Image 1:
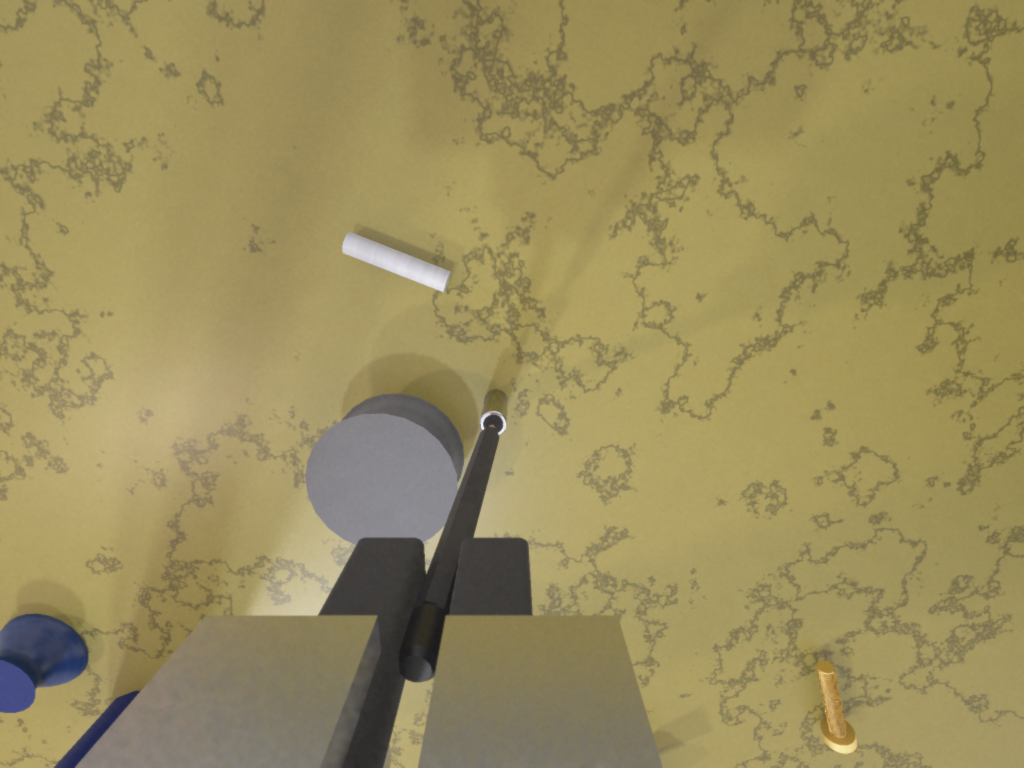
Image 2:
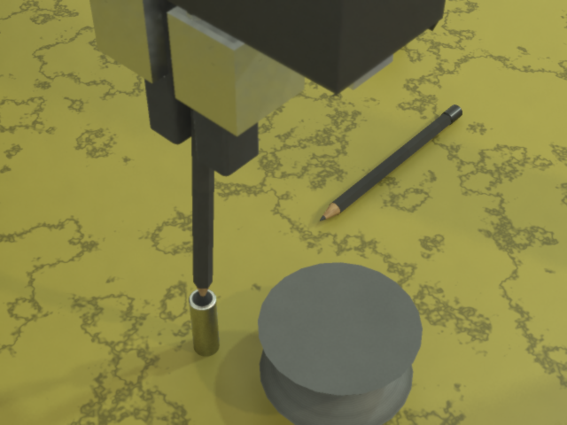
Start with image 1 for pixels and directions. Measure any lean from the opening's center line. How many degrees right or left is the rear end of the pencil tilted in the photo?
4° left.
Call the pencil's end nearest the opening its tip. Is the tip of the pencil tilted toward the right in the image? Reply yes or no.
yes
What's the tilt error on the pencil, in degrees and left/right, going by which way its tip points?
4° right
